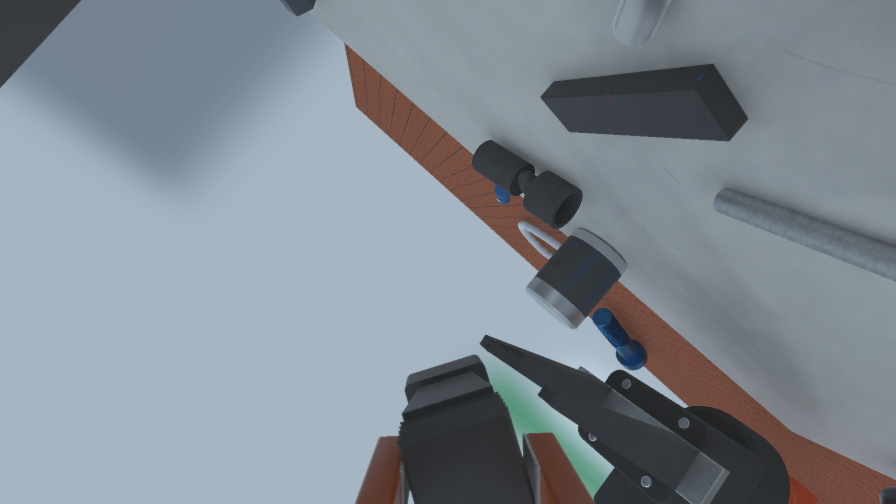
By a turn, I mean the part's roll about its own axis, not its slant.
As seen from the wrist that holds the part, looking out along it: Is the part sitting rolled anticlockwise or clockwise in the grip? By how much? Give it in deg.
Anticlockwise, 16°
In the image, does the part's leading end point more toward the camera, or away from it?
Away
